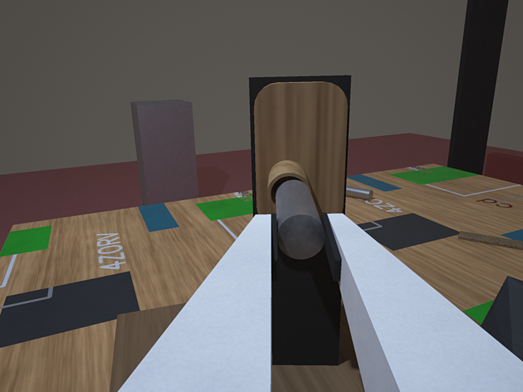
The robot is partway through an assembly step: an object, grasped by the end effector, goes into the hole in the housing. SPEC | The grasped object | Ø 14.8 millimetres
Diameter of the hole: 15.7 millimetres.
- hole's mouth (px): [289, 193]
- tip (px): [293, 197]
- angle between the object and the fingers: 5.5 degrees
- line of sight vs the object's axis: 16.6 degrees
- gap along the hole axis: 6 mm
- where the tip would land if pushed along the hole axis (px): [292, 193]
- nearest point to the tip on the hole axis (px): [289, 197]
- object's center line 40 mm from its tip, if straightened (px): [298, 235]
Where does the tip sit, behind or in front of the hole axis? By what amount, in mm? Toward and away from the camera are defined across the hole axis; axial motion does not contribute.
0 mm
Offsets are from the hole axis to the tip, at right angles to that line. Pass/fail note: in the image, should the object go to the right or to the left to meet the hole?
To the left
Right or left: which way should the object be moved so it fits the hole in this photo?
left
